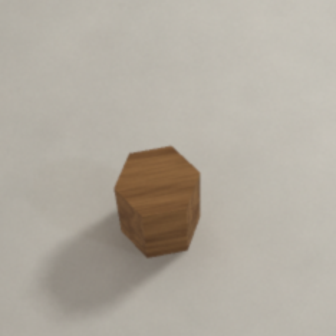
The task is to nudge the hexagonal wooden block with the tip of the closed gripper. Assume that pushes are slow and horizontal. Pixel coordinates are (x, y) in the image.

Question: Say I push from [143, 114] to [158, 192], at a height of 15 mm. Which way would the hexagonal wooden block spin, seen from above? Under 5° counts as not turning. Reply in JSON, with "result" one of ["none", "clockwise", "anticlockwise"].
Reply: {"result": "none"}
